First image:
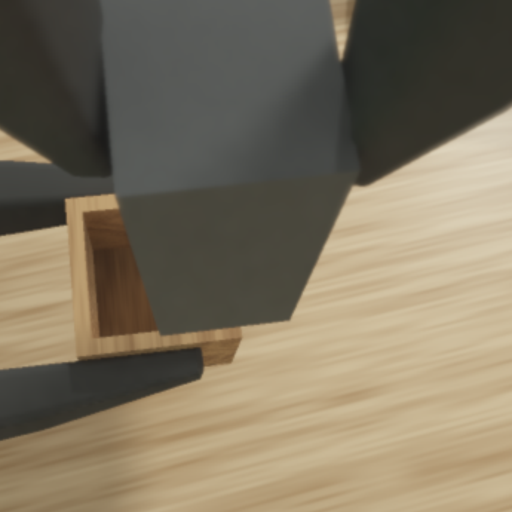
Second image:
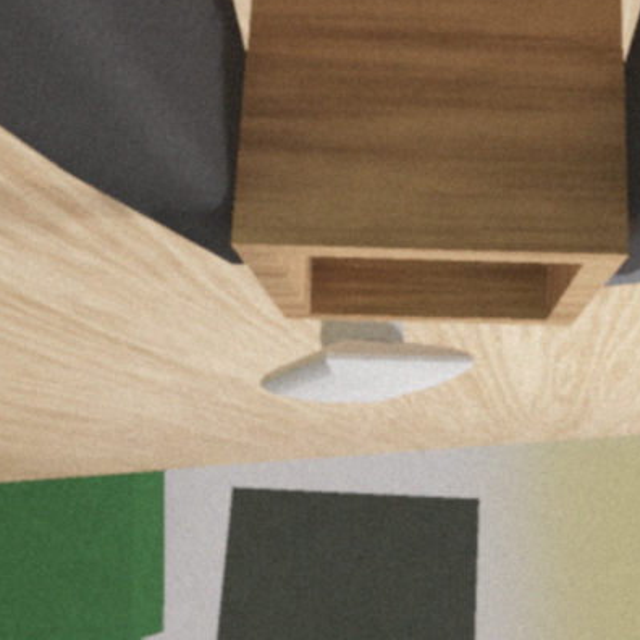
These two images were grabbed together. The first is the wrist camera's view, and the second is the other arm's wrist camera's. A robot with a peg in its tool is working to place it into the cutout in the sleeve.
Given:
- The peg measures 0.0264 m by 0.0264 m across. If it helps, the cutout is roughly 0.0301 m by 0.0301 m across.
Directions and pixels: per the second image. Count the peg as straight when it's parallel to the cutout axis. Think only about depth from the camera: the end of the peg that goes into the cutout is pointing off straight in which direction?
Away from the camera
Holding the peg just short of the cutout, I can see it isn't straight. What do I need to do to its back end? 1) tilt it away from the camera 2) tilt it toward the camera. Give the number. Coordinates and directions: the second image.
1
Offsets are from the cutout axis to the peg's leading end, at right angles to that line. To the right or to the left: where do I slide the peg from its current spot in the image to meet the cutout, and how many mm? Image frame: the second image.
To the right, 7 mm
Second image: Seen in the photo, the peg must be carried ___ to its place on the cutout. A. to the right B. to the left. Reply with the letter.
A
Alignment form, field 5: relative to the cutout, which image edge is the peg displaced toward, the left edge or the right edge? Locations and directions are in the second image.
Left edge
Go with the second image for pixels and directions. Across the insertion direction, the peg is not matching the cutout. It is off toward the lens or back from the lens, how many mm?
Back from the lens, 13 mm.
